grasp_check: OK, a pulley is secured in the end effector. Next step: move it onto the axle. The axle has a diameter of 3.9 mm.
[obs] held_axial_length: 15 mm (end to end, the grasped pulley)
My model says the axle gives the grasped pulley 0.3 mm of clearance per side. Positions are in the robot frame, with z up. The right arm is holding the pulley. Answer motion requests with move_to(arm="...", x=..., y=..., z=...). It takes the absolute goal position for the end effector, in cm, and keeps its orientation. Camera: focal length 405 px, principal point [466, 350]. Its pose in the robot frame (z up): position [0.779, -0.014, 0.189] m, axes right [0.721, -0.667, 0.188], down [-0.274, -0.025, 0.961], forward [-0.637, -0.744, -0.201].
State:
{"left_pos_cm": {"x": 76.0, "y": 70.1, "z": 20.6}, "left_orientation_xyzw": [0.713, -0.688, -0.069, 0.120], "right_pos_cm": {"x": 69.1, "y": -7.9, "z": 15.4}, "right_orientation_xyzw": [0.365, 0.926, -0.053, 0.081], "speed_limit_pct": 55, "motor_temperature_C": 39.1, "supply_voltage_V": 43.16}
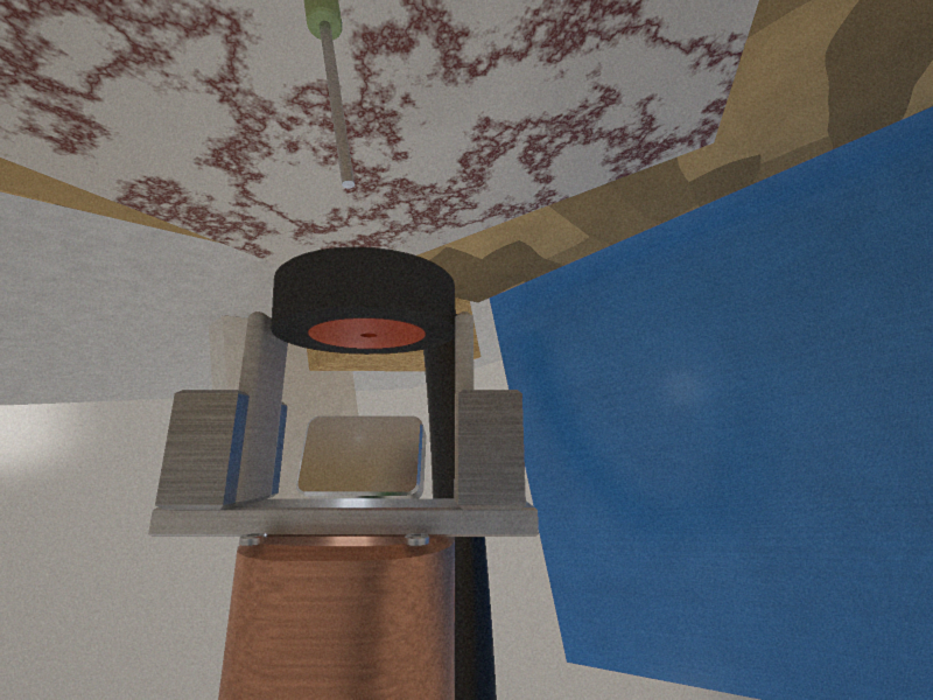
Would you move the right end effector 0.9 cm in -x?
move_to(arm="right", x=68.2, y=-7.9, z=15.4)
